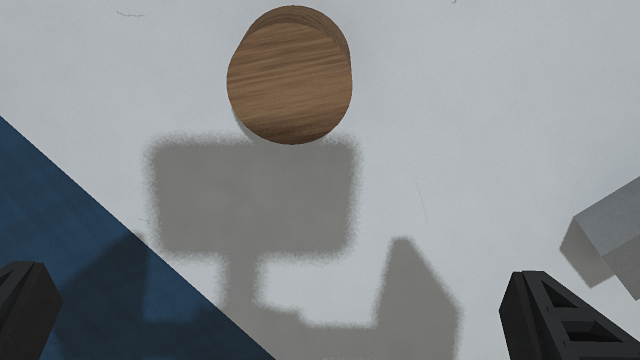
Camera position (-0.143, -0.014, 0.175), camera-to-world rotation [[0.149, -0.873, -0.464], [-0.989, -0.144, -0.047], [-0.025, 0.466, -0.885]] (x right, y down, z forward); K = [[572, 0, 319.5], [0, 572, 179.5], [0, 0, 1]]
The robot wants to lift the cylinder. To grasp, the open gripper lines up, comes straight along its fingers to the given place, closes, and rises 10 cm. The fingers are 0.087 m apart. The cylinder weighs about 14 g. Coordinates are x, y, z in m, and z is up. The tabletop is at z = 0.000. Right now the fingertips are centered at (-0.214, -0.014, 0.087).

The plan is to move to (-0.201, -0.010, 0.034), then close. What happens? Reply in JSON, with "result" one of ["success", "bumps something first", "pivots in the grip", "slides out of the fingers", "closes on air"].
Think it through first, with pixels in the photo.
Open fingertips: (124, 120) and (453, 125)
Their height above the table: 0.034 m
Way in: clear.
Between the pads: nothing. They close 0.009 m short of it.
Answer: {"result": "closes on air"}
